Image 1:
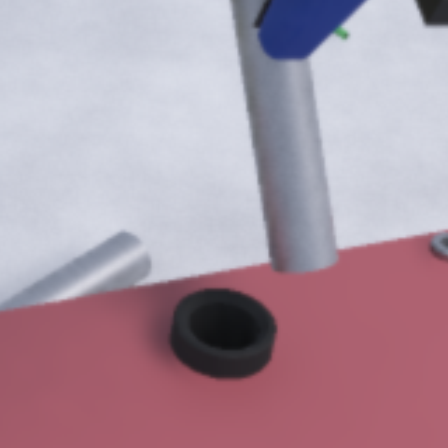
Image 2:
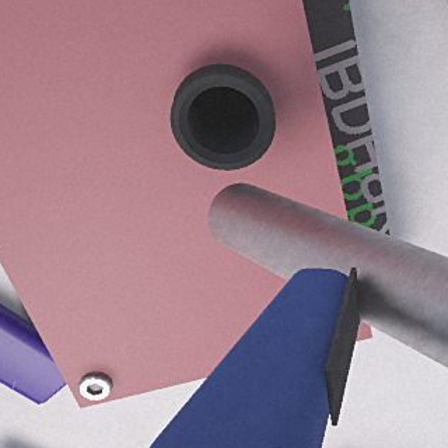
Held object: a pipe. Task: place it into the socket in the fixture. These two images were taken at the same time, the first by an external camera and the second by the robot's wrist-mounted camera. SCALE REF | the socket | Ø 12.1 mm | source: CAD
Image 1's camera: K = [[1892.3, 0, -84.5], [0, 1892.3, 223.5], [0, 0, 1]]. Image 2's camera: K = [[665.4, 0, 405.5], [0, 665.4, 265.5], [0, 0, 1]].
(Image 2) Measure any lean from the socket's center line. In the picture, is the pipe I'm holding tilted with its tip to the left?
Yes
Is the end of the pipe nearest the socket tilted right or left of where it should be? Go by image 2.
left
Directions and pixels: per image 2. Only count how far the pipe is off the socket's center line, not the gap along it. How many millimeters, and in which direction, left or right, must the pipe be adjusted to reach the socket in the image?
3.2 mm, left
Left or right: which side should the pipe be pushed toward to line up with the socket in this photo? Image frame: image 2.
left
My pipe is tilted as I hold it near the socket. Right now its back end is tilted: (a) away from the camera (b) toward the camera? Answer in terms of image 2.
b
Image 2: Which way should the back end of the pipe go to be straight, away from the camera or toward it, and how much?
Away from the camera, 14.4 degrees.
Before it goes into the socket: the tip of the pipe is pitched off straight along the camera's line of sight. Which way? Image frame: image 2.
Away from the lens
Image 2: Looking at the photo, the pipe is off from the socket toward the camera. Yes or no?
No
